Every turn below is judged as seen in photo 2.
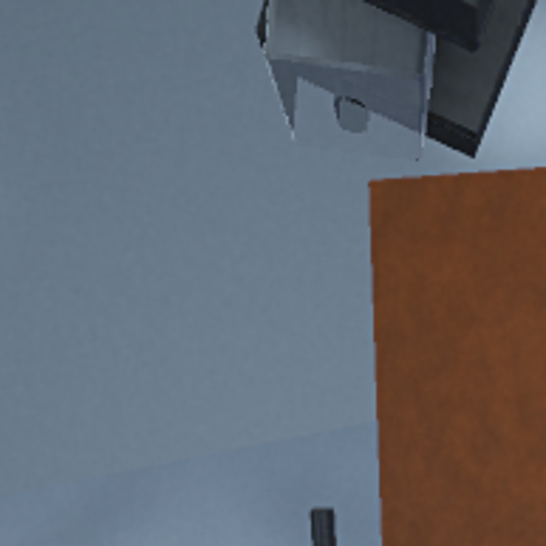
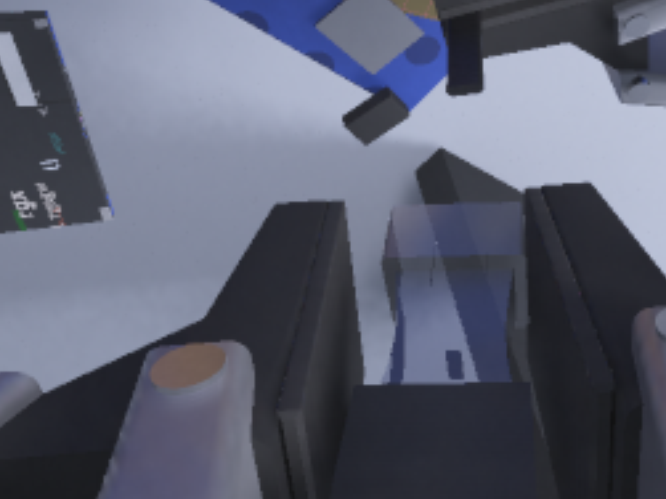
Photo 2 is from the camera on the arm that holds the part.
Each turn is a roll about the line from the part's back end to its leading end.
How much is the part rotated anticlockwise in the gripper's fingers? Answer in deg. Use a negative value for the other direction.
3
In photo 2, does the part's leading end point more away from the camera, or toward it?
away
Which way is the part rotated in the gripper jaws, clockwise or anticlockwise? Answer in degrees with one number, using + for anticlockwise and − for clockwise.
3
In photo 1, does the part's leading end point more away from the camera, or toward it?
toward
